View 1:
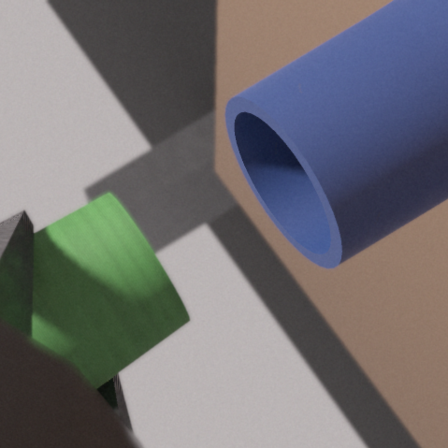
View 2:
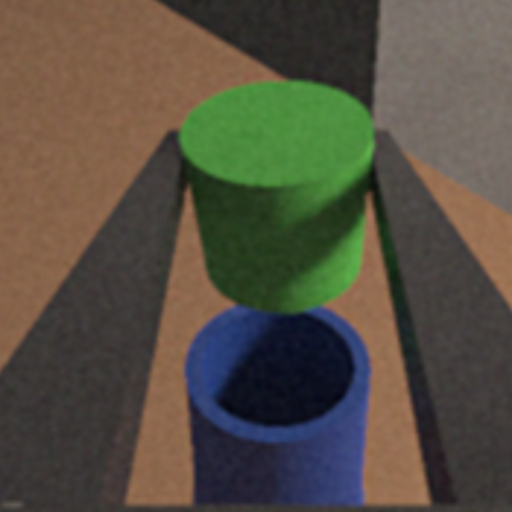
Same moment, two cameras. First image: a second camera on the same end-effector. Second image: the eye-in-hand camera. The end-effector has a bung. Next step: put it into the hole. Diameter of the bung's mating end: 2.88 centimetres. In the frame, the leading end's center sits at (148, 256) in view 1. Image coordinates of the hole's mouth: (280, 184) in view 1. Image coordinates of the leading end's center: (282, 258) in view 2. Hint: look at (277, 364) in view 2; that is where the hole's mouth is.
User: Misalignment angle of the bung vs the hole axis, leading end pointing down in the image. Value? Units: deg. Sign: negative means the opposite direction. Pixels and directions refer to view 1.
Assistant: -1
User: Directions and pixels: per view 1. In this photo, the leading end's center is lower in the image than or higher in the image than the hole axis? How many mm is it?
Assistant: 1.0 mm higher
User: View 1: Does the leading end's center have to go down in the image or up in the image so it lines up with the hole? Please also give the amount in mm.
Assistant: 1.0 mm down
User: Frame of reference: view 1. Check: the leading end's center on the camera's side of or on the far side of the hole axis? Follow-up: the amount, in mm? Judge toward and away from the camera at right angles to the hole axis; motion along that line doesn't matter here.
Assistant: 0.2 mm to the camera's side
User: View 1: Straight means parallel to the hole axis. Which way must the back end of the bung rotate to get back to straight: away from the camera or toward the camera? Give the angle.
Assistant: Toward the camera, 3°
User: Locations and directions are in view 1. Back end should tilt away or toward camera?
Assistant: toward
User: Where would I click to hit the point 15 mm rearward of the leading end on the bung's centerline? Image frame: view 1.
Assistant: (77, 302)
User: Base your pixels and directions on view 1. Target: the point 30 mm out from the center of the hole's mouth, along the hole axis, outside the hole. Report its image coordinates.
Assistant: (136, 270)
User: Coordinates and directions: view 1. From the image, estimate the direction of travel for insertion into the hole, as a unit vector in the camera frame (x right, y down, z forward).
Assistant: [0.86, -0.51, 0.03]
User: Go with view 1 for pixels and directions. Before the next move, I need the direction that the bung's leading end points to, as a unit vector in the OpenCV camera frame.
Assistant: [0.85, -0.53, -0.02]
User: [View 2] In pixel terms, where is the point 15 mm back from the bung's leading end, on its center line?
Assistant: (279, 189)
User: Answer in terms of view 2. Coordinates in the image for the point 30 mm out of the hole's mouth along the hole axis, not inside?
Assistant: (277, 246)
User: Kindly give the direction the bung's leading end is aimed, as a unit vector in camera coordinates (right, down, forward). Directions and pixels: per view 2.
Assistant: [0.04, 0.84, 0.54]
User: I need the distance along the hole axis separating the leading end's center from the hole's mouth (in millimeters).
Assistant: 26.9
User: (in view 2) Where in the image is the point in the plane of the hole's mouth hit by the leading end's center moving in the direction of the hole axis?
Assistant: (282, 363)
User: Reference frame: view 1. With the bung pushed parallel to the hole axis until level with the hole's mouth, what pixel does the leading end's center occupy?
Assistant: (277, 179)
